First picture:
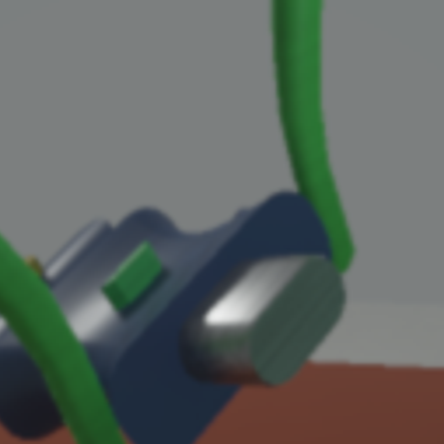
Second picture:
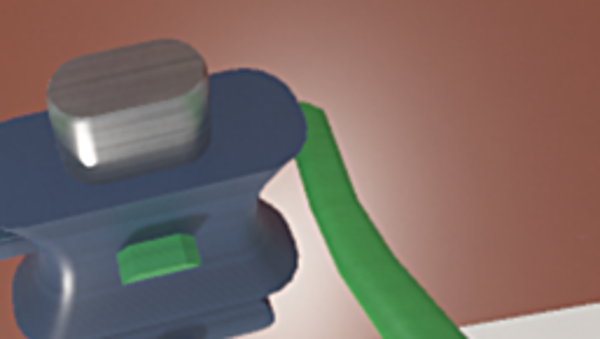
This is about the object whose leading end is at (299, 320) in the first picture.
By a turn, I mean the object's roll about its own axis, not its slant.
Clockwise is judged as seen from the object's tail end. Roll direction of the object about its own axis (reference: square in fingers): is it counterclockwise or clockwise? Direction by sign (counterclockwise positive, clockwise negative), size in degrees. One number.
-8.2
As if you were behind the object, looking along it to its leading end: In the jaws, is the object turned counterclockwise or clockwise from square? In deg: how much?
Clockwise, 8.2 deg
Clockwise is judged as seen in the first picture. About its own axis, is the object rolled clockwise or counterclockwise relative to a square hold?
Counterclockwise
